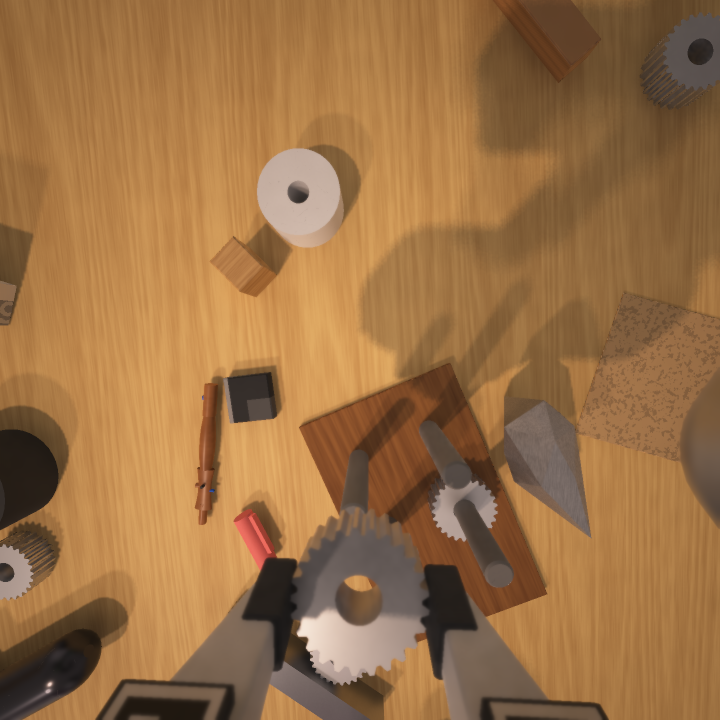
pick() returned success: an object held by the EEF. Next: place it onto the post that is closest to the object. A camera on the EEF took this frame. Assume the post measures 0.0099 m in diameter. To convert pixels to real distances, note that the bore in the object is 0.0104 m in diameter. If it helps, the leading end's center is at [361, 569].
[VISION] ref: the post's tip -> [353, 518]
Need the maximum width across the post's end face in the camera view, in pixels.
25 px
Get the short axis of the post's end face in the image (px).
23 px
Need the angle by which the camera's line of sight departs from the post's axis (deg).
31°
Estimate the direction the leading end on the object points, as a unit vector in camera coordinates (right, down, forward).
[0.05, 0.08, 1.00]
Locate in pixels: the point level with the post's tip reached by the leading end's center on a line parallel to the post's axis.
[363, 511]
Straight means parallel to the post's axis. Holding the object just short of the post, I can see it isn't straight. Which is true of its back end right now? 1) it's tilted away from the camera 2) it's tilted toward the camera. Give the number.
2
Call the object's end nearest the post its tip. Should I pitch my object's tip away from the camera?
No.
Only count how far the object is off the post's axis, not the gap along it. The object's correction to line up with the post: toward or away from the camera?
Away
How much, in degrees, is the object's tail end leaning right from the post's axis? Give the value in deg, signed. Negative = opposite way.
-1
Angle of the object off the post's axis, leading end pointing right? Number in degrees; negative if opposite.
+1
